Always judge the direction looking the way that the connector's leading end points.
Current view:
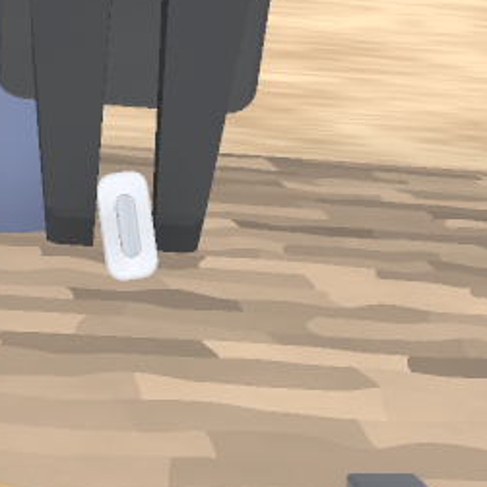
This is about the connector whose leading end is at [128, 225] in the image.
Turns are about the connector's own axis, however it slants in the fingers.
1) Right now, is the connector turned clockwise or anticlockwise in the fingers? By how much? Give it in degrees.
clockwise, 12°
